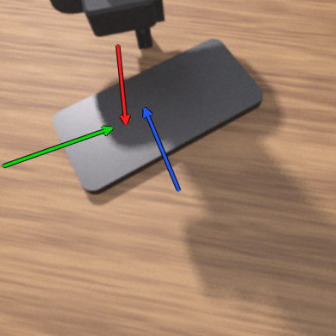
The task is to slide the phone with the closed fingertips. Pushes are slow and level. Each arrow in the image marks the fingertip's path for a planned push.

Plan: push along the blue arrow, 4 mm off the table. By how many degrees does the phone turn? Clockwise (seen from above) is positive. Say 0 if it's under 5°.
24
